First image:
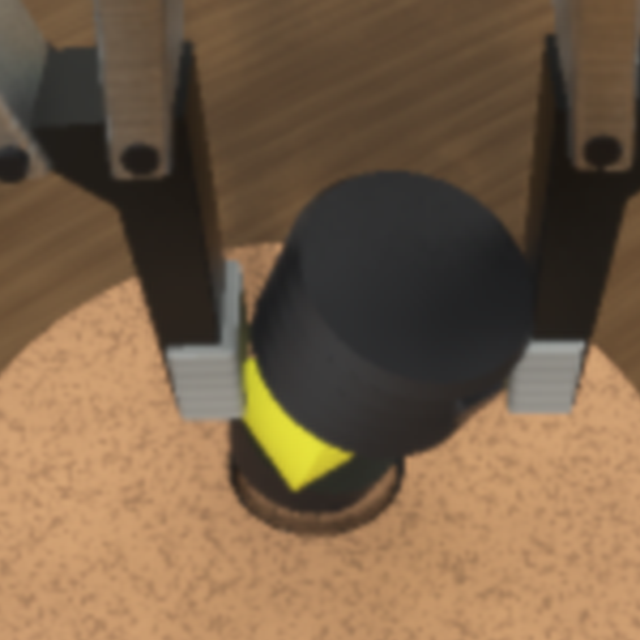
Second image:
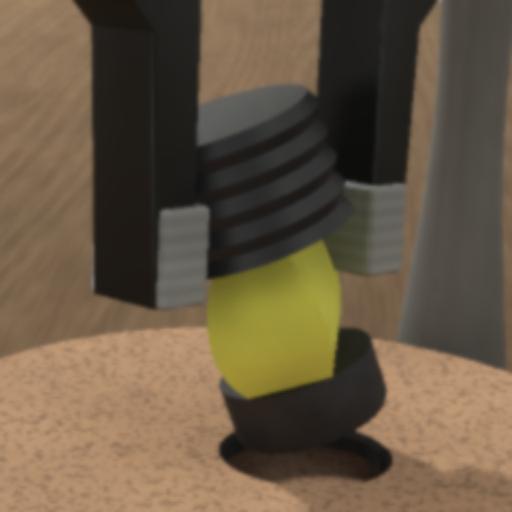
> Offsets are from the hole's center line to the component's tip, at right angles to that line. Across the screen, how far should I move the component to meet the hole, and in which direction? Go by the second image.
1.0 mm to the left
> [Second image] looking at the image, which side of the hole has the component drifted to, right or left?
right
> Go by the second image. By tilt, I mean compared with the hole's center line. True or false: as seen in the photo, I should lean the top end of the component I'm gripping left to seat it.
False
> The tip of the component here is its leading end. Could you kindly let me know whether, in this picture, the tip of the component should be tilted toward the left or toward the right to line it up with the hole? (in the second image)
The tip should be tilted toward the left.
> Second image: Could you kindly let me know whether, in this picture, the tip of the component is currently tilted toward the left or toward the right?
The tip is tilted toward the right.
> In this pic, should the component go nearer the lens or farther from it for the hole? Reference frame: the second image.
Nearer
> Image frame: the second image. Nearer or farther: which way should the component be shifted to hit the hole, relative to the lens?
Nearer
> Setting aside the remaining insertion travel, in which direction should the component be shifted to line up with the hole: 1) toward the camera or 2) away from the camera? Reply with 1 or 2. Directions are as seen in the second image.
1
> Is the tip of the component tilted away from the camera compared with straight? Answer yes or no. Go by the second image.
yes
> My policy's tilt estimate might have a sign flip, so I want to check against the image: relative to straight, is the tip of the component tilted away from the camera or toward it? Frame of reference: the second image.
The tip is tilted away from the camera.
